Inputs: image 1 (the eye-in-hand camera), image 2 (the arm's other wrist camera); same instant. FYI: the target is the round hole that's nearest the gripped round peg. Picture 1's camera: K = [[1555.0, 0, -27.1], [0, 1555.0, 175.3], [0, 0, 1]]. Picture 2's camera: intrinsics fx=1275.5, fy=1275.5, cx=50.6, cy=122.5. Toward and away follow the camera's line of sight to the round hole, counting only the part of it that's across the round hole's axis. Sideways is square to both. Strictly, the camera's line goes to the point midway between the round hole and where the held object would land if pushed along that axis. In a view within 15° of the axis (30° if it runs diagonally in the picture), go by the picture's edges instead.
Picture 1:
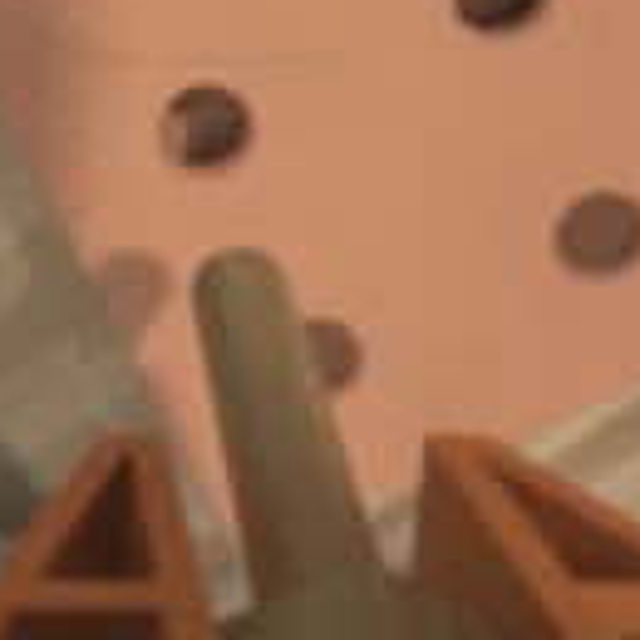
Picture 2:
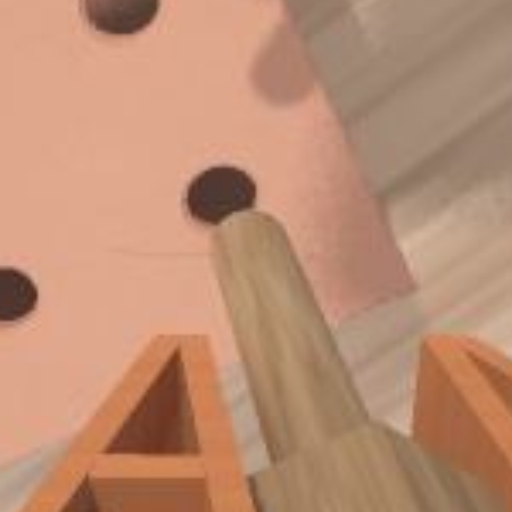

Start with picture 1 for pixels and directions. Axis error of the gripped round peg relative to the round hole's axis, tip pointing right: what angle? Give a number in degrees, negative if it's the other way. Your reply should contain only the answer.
2

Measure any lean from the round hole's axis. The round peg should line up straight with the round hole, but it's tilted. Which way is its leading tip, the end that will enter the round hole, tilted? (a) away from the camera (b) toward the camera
b

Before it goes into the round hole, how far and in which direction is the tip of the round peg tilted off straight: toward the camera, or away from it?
2° toward the camera

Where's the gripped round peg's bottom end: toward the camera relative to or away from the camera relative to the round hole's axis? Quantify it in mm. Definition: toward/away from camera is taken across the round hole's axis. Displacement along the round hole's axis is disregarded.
4.0 mm away

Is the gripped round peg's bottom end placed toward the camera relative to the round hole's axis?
no
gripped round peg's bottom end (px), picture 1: (239, 291)
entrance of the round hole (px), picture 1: (204, 131)
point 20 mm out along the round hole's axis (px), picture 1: (246, 244)
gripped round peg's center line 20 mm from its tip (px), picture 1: (290, 481)
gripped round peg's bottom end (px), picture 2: (249, 246)
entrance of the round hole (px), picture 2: (223, 201)
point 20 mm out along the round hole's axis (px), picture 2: (253, 313)
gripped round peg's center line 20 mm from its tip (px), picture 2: (299, 383)
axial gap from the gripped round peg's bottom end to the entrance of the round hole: 17.4 mm
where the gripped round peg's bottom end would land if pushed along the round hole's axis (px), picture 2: (223, 157)
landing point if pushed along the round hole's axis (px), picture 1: (204, 187)

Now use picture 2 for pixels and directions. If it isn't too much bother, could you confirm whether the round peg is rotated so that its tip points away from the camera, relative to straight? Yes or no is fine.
Yes

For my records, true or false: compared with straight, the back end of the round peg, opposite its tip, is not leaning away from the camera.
True
